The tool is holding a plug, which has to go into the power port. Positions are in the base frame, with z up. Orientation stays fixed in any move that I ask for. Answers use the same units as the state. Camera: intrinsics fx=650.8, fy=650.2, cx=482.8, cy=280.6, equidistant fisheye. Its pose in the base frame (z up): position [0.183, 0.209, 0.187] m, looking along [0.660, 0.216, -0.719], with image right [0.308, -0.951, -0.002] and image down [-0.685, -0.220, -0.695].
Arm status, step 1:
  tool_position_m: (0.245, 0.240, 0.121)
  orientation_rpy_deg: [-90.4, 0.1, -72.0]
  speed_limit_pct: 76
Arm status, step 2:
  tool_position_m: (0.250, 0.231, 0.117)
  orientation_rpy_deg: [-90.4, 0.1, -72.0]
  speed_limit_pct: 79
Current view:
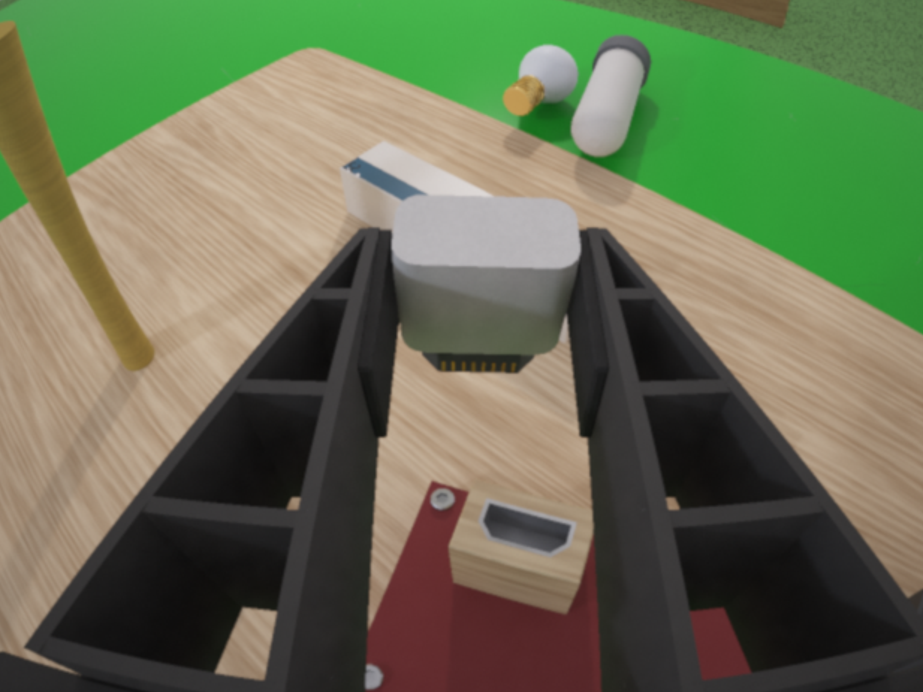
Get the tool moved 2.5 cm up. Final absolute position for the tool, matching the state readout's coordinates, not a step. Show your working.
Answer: Now at (0.250, 0.231, 0.117)
Move by (0.000, 0.000, 0.025)
x: 0.250 + 0.000 = 0.250
y: 0.231 + 0.000 = 0.231
z: 0.117 + 0.025 = 0.142
=> (0.250, 0.231, 0.142)
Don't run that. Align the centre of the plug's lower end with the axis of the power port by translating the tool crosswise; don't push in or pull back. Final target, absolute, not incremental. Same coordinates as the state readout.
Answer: (0.241, 0.217, 0.117)
